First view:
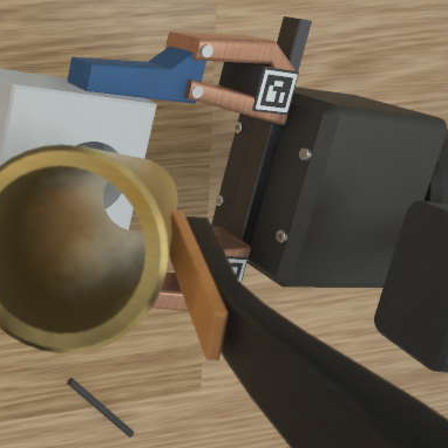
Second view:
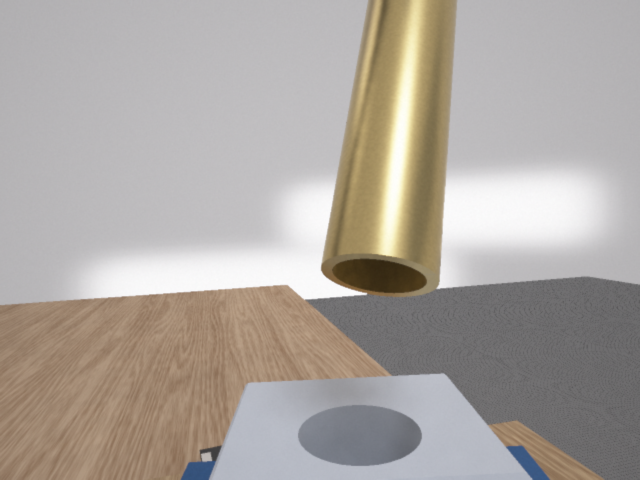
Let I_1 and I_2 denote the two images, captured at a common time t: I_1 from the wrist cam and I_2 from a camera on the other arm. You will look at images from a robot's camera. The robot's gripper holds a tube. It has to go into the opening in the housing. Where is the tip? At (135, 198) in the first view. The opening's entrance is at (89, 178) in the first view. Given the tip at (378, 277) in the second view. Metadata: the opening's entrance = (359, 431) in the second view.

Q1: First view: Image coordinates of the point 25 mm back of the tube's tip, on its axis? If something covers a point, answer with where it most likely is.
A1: (129, 202)
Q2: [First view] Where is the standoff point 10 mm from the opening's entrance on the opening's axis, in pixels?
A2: (98, 187)
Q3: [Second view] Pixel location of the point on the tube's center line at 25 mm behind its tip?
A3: (391, 175)
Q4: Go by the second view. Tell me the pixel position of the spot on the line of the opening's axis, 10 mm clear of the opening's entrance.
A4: (357, 386)
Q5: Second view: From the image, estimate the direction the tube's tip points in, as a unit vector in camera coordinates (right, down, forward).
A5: [-0.17, 0.90, -0.40]
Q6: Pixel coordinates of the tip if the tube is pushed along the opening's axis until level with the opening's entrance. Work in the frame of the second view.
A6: (384, 437)
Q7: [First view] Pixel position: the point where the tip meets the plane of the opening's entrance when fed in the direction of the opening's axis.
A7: (101, 166)
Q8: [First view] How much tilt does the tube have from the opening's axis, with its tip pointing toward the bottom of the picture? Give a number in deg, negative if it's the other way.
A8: 16
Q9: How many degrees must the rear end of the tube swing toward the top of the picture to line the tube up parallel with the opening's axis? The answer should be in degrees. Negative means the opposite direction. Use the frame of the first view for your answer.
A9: -16
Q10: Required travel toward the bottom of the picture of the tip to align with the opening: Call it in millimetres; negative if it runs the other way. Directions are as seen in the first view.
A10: 4.4
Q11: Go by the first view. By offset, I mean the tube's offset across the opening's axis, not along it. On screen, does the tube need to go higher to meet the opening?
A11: No
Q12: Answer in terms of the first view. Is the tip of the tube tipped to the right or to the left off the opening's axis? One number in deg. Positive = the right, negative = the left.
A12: 24
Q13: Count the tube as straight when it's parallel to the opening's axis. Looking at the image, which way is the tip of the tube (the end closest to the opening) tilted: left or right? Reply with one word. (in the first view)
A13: right
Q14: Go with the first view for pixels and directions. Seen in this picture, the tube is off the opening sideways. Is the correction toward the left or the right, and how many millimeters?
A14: Toward the left, 3.9 mm
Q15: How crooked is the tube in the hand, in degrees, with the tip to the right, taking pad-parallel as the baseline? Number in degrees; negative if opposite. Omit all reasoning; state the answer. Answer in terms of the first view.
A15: 14
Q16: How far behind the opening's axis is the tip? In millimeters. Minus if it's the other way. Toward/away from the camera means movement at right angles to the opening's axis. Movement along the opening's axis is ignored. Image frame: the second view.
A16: -2.6
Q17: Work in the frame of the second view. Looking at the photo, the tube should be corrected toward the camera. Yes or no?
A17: No
